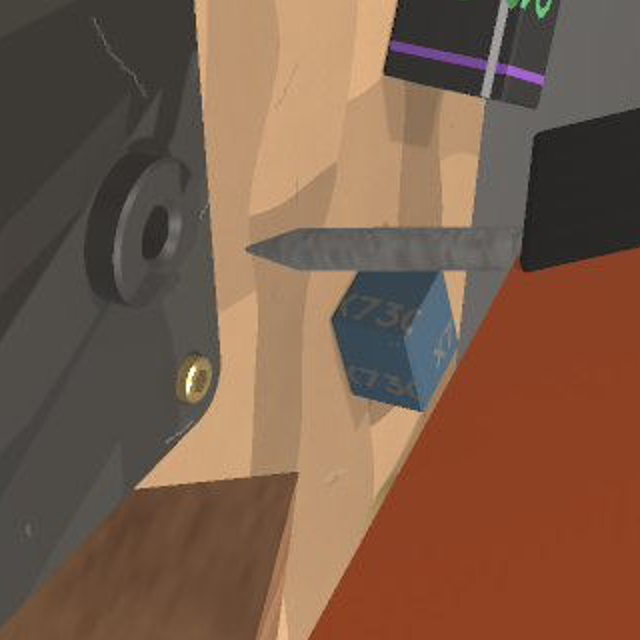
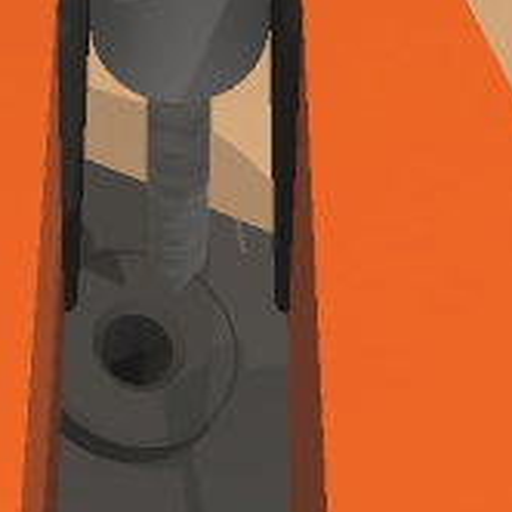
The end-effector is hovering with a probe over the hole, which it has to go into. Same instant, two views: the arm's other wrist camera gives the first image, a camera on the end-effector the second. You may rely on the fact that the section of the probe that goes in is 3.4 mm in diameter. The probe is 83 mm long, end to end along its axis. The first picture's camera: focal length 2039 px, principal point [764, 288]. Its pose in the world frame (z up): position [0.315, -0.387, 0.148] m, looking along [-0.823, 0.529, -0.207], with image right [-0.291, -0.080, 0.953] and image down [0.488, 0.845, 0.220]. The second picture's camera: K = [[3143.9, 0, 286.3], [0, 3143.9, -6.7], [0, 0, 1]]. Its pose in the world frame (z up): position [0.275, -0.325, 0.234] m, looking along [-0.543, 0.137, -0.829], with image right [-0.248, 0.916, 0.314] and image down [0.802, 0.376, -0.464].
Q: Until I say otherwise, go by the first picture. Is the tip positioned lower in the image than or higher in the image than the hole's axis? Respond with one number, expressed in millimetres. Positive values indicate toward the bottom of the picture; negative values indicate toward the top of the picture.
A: -0.4
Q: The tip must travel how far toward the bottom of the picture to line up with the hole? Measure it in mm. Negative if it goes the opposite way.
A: 0.4
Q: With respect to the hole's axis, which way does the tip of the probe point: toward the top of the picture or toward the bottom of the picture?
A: down
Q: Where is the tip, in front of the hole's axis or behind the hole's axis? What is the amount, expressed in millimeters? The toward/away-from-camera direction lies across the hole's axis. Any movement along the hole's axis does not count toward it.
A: 0.5 mm behind
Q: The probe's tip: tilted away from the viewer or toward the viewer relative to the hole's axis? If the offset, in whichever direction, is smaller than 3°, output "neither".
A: away
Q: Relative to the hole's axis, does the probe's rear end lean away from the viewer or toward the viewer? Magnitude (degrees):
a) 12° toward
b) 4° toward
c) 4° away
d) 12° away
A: a
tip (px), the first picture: [247, 249]
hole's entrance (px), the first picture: [161, 234]
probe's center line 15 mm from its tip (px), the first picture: [407, 249]
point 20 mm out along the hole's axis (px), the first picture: [389, 289]
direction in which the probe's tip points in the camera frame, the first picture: [-0.92, -0.01, 0.39]
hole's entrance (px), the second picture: [139, 345]
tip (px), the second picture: [176, 288]
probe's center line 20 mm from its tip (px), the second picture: [178, 126]
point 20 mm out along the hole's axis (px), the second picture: [241, 208]
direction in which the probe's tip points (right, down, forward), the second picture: [-0.03, 0.50, 0.86]
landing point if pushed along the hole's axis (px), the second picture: [141, 335]
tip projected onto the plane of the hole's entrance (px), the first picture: [165, 229]
